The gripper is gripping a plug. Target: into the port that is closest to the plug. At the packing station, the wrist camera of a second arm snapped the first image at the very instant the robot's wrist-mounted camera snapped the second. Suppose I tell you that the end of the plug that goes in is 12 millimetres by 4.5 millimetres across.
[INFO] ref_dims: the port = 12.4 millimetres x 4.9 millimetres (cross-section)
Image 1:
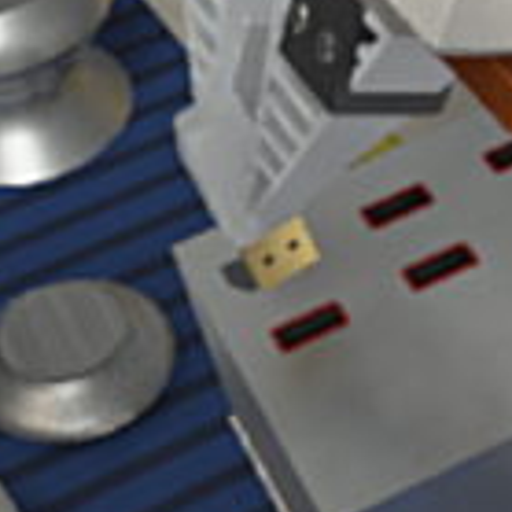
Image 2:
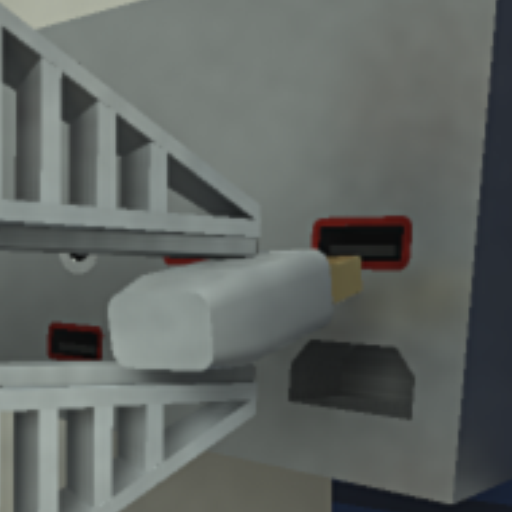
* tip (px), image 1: (287,269)
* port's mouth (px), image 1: (309,326)
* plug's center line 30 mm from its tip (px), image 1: (222,140)
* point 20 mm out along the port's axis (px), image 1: (290,255)
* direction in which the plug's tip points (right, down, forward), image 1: [0.30, 0.61, 0.74]
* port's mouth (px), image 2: (359,243)
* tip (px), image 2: (315,275)
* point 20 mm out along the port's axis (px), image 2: (281,228)
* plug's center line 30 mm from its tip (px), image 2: (193,319)
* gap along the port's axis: 11 mm
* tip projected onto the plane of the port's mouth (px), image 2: (356,280)
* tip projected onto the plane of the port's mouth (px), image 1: (298,309)
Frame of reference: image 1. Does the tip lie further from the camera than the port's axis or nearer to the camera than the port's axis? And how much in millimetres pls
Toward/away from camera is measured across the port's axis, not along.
further, 5 mm
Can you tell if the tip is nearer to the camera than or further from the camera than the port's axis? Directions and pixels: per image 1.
further
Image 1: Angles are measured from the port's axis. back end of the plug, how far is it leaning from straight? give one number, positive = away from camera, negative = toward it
+9°
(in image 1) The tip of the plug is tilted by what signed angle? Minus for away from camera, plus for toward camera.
+9°
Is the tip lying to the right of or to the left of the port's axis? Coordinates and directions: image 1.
left
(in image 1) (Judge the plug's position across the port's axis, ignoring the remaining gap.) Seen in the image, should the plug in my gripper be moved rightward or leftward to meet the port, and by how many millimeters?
Rightward, 1 mm
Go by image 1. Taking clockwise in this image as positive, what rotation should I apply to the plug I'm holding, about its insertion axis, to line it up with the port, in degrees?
+4°
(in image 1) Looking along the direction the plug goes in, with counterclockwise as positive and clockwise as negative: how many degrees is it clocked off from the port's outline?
4°
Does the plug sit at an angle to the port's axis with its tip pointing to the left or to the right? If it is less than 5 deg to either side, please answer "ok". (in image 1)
right
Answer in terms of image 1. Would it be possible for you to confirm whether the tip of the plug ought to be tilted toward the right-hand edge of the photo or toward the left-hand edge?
It ought to be tilted toward the left-hand edge.
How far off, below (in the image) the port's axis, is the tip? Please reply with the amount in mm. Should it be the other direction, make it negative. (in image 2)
+5
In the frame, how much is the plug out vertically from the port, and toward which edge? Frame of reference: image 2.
5 mm, toward the bottom edge
